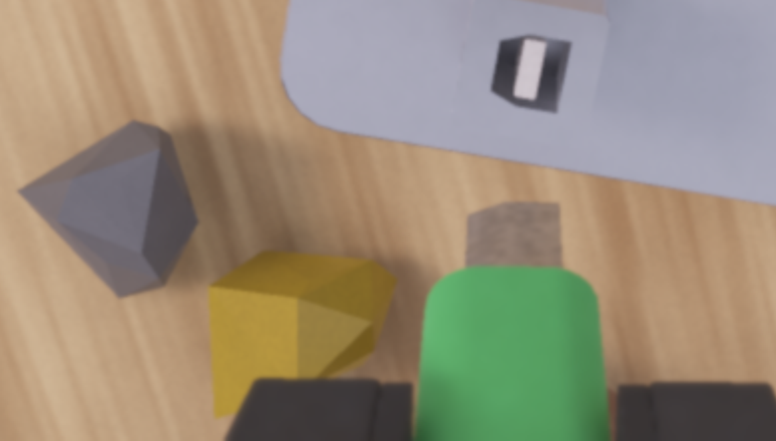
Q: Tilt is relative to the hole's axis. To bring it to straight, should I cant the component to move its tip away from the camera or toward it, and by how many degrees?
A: Tip away from the camera, 6°
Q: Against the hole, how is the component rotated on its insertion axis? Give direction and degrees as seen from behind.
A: Anticlockwise 9°
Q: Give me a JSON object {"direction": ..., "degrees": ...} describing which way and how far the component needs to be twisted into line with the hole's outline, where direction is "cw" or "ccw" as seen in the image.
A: {"direction": "cw", "degrees": 9}
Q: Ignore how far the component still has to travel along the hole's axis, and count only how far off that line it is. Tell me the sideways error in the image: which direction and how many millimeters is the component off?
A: Left, 0.9 mm
